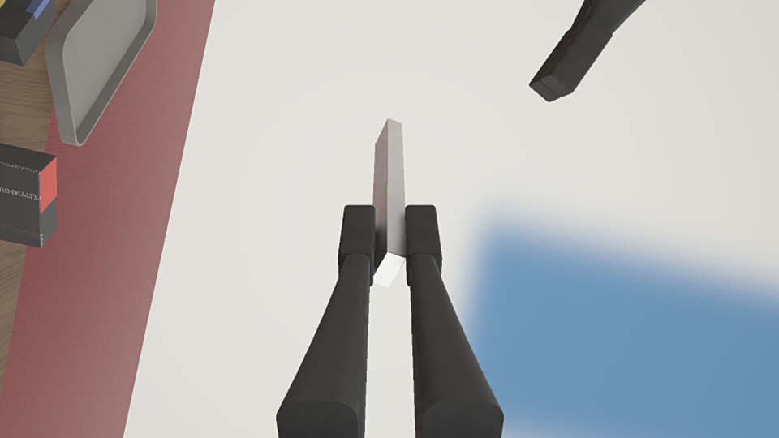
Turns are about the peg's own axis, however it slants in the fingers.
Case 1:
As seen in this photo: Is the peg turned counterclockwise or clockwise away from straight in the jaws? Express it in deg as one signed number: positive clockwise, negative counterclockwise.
24
